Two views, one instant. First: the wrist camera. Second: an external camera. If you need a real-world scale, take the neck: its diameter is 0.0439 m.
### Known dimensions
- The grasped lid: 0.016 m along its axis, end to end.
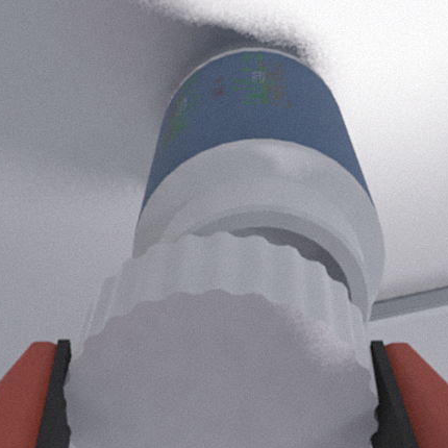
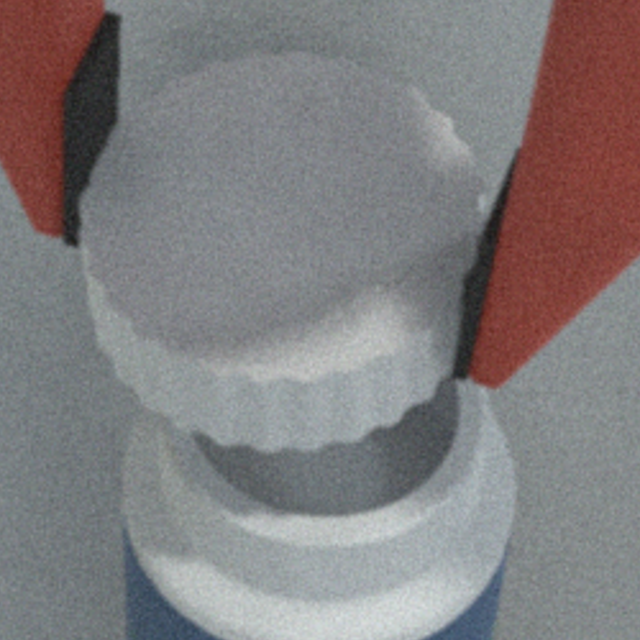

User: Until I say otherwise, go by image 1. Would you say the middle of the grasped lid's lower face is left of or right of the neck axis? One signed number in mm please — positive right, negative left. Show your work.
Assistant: Leading end at (222, 359), neck at (259, 311)
Gap along the axis ≈ 20.1 mm
Pushed straight on, it lands at (224, 301)
Its miss has a component of 34.8 px left
Scale that way ≈ 5.13 px/mm
Offset = 34.8 / 5.13 = 6.8 mm
So: -6.8
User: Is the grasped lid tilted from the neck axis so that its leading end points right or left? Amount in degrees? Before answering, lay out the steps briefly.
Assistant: Leading end at (222, 359)
10 mm back along its center line: (219, 396)
If it were straight, that would be at (221, 393)
The difference has a component of 2.0 px left
At about 6.1 px/mm, that's 2.0 / 6.1 = 0.3 mm
Its rear end leans asin(0.3 / 10) = 2° that way, so its leading end points right
So: Right, 2 deg
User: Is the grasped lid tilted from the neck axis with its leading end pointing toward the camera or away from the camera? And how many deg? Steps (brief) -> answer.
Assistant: Leading end at (222, 359)
10 mm back along its center line: (219, 396)
If it were straight, that would be at (221, 393)
The difference has a component of 3.4 px away from the camera
At about 4.9 px/mm, that's 3.4 / 4.9 = 0.7 mm
Its rear end leans asin(0.7 / 10) = 4° that way, so its leading end points toward the camera
So: Toward, 4 deg
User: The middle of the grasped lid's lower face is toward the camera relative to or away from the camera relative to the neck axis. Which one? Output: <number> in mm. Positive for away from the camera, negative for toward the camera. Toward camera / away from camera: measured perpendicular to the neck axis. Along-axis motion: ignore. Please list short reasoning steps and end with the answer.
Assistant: Image 1: leading end at (222, 359), neck at (259, 311)
Image 2: leading end at (284, 285), neck at (324, 403)
Let g be the gap along the axis, d the offset away from image 1's camera, and s the offset to the right in image 1
s ≈ -6.8 mm
In image 1 it looks 8.0 mm out along the axis: 0.51 g + 0.86 d + 0.04 s = 8.0
In image 2 it looks 14.7 mm out along the axis: 0.58 g - 0.79 d - 0.19 s = 14.7
Solving: g = 20.0 mm, d = -2.3 mm
So: -2.3
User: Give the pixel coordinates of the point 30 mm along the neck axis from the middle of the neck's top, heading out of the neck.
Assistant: (263, 404)
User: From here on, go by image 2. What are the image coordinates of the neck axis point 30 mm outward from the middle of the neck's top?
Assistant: (333, 263)
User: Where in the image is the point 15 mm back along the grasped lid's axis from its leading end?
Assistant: (281, 216)
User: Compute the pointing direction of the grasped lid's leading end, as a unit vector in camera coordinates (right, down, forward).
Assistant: [0.06, 0.50, 0.87]
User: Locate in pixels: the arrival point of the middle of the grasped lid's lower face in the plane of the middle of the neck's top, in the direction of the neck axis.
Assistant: (280, 377)
